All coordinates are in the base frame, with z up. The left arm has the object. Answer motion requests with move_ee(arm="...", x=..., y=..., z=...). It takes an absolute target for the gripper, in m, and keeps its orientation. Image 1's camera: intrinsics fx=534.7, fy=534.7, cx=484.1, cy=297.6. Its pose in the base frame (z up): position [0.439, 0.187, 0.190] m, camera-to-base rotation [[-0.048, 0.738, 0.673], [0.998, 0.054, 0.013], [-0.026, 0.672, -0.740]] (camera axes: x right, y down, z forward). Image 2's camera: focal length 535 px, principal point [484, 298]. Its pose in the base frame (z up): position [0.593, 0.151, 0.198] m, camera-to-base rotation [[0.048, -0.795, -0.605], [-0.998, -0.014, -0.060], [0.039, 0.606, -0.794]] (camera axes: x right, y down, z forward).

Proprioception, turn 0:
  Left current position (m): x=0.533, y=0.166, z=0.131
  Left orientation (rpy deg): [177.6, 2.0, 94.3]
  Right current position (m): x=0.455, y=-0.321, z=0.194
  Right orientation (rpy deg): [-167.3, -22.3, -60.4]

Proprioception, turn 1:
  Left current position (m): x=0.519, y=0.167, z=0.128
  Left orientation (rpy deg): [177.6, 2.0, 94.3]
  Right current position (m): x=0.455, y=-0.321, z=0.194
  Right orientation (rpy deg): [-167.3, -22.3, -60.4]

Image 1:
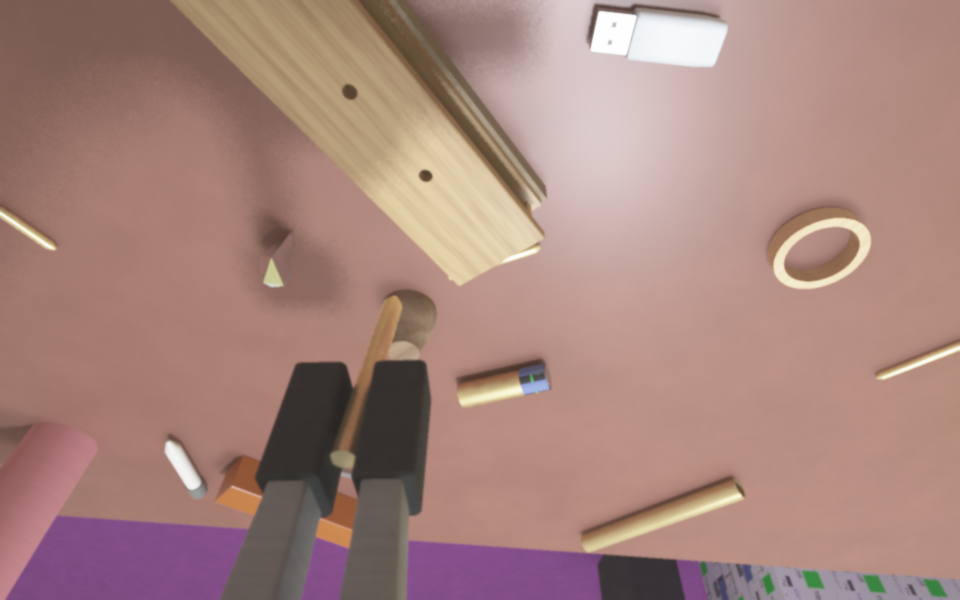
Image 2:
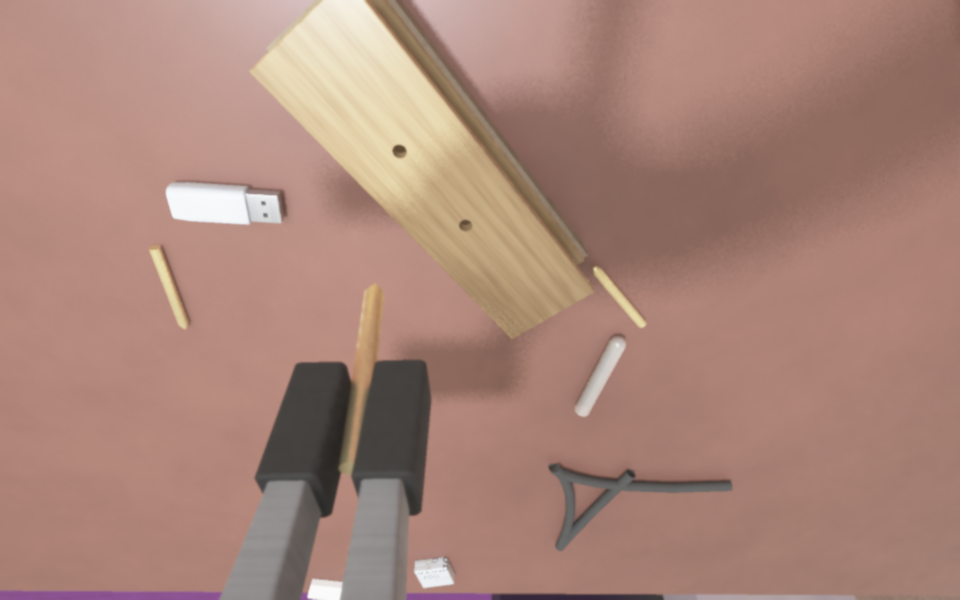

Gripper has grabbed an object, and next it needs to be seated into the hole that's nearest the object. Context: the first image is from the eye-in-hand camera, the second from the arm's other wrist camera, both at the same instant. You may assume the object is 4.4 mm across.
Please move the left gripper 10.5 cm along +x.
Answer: move_ee(arm="left", x=0.624, y=0.167, z=0.128)

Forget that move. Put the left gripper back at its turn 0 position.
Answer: move_ee(arm="left", x=0.533, y=0.166, z=0.131)

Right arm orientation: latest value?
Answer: [-167.3, -22.3, -60.4]

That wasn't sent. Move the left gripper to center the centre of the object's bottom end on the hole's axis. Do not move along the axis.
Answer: move_ee(arm="left", x=0.524, y=0.167, z=0.128)
